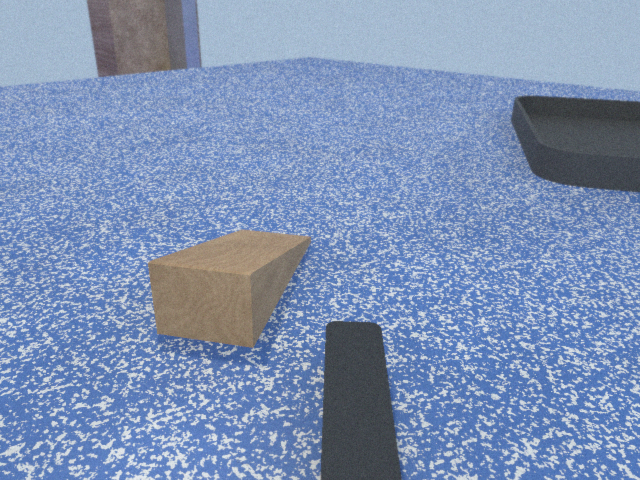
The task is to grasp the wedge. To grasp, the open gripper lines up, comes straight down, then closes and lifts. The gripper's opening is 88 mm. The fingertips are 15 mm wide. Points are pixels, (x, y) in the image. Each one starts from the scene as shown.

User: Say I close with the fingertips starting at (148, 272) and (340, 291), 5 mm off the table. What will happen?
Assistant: It's held firmly, and lifts cleanly.

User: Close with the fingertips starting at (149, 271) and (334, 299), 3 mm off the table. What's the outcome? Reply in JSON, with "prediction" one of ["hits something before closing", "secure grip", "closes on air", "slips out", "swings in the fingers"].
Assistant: {"prediction": "secure grip"}

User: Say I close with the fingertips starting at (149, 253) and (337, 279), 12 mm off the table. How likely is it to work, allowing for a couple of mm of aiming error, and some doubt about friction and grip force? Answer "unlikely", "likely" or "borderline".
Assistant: likely

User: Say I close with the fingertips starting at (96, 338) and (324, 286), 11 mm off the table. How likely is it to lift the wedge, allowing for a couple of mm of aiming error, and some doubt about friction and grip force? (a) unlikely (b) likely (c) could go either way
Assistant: a

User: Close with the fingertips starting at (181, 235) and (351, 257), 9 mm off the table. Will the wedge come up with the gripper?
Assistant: Yes.

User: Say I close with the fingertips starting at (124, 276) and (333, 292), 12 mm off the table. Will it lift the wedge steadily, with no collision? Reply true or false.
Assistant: true

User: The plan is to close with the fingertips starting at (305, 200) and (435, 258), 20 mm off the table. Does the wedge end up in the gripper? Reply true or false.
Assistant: false

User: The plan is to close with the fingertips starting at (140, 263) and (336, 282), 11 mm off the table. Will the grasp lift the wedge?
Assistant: Yes
